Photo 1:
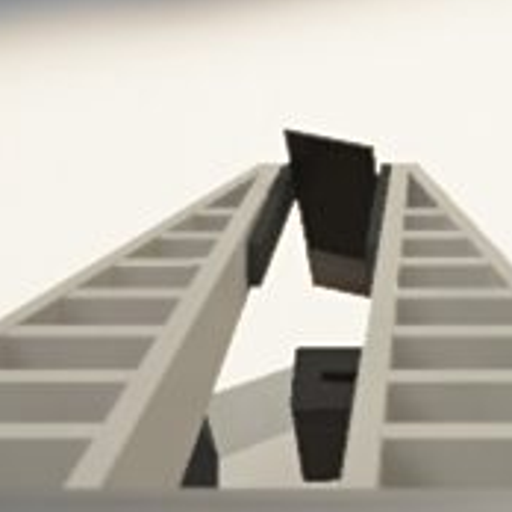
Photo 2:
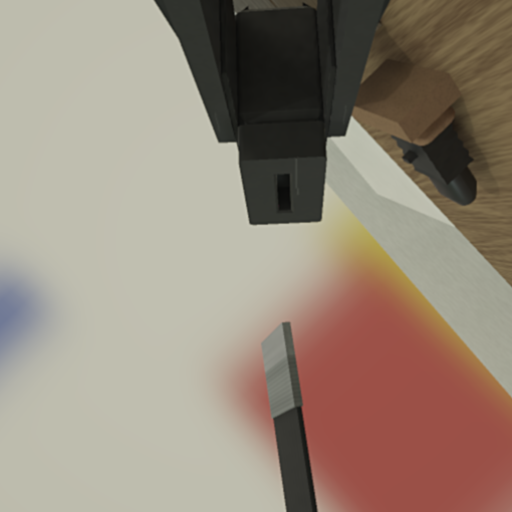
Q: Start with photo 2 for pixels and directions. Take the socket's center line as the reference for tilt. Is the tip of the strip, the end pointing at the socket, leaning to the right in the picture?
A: No

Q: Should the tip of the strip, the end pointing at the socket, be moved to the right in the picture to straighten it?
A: Yes

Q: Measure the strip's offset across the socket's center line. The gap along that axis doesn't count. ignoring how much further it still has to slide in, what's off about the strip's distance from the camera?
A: it's too far

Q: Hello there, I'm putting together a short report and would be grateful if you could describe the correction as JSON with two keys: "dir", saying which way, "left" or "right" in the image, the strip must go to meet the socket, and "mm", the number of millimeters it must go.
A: {"dir": "right", "mm": 2.0}

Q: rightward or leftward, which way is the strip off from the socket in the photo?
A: leftward

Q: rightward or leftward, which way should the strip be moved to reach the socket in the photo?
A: rightward
